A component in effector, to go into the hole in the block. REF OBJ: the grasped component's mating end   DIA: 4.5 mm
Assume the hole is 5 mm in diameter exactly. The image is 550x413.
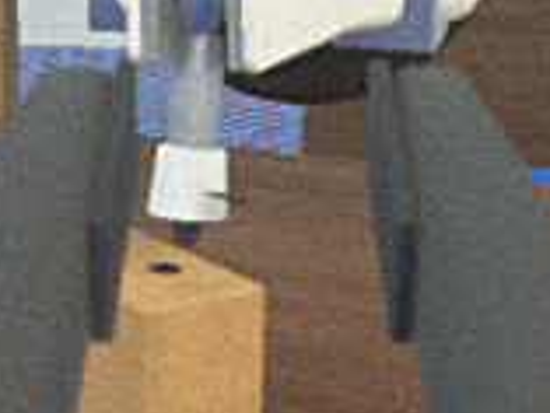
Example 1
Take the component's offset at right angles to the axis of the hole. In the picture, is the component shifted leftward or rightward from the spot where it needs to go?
It's shifted rightward.
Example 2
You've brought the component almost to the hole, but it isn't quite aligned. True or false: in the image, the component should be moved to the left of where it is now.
True
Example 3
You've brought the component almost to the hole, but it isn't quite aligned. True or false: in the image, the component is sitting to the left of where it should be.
False
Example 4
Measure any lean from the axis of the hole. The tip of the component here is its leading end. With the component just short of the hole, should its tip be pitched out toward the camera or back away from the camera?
Back away from the camera
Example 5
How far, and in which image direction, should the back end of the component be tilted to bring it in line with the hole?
3° to the left
